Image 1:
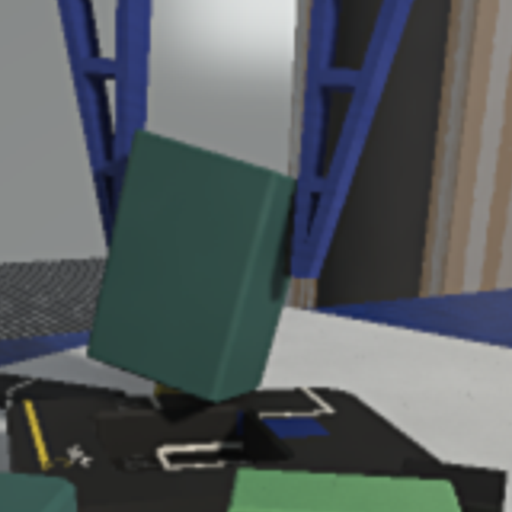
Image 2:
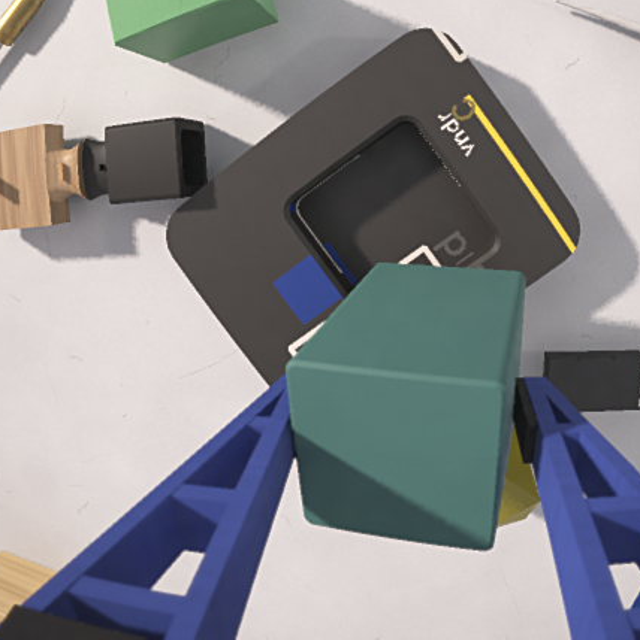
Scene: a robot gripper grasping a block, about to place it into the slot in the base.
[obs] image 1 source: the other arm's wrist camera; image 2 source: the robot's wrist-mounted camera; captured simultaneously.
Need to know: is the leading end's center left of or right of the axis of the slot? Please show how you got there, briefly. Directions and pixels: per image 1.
Leading end at (176, 373), slot at (187, 434)
Gap along the axis ≈ 5.9 mm
Pushed straight in, it lands at (176, 396)
Its miss has a component of 11.0 px left
Scale that way ≈ 4.21 px/mm
Offset = 11.0 / 4.21 = 2.6 mm
=> left

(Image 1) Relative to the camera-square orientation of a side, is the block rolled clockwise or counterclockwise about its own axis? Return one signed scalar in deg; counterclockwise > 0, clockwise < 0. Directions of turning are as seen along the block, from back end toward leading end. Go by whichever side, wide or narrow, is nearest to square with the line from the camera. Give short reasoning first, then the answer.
Across its leading end, its midline runs from (117, 352) to (237, 395)
Square to the camera, that would run from (110, 355) to (241, 391)
So it's rolled about 21° clockwise
=> -21

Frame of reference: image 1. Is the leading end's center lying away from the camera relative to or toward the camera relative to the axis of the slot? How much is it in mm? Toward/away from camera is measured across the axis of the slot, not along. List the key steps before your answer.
Leading end at (176, 373), slot at (187, 434)
Gap along the axis ≈ 5.9 mm
Pushed straight in, it lands at (176, 396)
Its miss has a component of 37.6 px away from the camera
Scale that way ≈ 1.31 px/mm
Offset = 37.6 / 1.31 = 28.7 mm
=> 28.7 mm away

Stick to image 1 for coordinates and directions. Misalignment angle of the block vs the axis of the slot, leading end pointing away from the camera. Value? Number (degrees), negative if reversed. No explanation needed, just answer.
-4

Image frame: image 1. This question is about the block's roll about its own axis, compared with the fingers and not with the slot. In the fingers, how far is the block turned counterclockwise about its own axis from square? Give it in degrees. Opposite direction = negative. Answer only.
1

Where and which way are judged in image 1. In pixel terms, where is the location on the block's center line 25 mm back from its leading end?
(202, 273)

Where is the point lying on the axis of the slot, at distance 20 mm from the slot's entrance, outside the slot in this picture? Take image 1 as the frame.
(188, 346)

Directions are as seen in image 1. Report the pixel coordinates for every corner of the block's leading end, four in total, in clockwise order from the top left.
(85, 357), (145, 348), (258, 388), (213, 403)

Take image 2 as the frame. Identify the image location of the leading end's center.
(448, 335)

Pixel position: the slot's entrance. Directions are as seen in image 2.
(391, 225)

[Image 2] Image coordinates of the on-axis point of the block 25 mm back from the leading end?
(426, 387)

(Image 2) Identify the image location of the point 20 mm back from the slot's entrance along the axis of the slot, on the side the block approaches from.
(385, 234)

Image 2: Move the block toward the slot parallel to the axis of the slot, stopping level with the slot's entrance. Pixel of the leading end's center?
(447, 329)
